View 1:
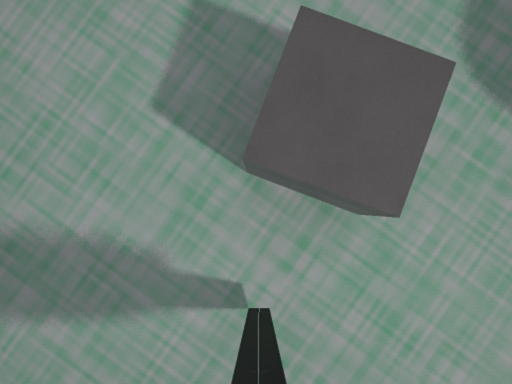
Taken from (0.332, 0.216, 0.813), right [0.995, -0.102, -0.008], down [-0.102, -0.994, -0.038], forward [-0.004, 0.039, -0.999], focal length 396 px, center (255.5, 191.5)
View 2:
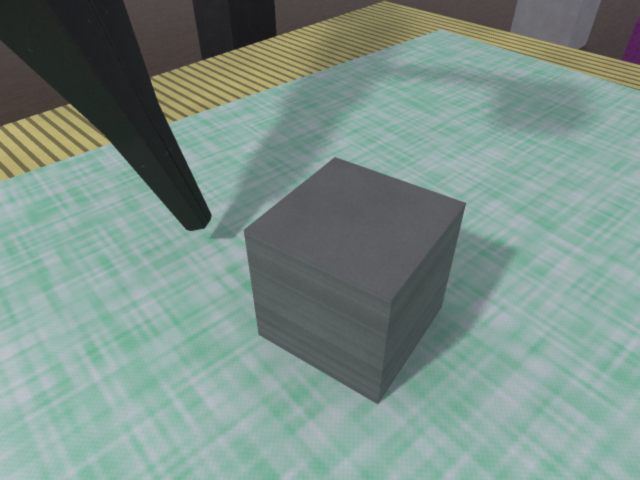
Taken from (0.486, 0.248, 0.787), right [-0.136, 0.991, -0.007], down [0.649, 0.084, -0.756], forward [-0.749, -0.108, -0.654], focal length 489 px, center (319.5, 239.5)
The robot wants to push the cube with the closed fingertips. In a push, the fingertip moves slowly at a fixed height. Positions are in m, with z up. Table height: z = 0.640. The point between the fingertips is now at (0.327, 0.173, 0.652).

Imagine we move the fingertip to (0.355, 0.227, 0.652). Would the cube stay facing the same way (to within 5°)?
Yes.

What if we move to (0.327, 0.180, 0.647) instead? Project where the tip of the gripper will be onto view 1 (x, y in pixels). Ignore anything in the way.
(257, 296)

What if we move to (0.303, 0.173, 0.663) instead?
(194, 330)

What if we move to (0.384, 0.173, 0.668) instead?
(416, 312)
